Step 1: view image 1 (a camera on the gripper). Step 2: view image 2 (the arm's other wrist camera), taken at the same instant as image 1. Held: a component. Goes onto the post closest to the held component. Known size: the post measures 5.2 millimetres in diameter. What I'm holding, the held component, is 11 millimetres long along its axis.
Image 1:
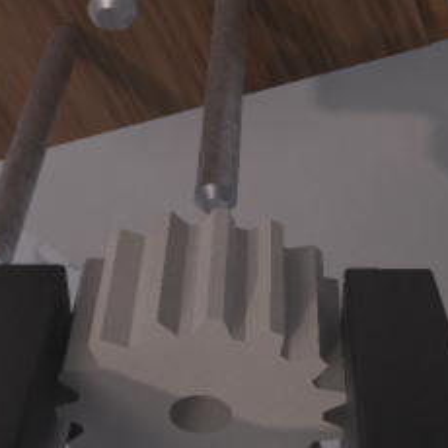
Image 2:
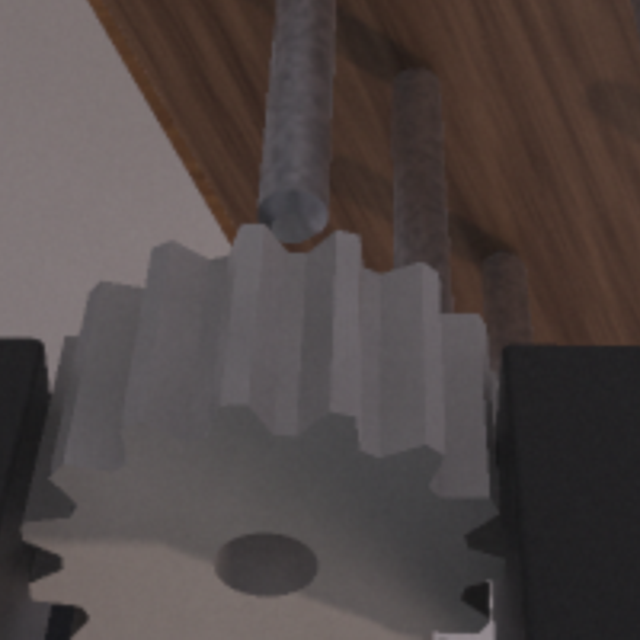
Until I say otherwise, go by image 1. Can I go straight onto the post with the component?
Yes. It's lined up and straight, so push it straight on.
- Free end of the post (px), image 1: (214, 207)
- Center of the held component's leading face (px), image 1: (208, 299)
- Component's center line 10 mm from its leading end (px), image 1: (201, 405)
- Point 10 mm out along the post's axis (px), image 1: (208, 291)
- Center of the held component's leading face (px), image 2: (279, 377)
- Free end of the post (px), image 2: (291, 228)
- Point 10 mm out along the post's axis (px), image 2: (282, 366)
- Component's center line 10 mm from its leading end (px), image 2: (267, 549)
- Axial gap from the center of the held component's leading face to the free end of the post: 11 mm
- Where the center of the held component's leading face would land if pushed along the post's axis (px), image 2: (289, 227)
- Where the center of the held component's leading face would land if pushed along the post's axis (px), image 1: (216, 208)
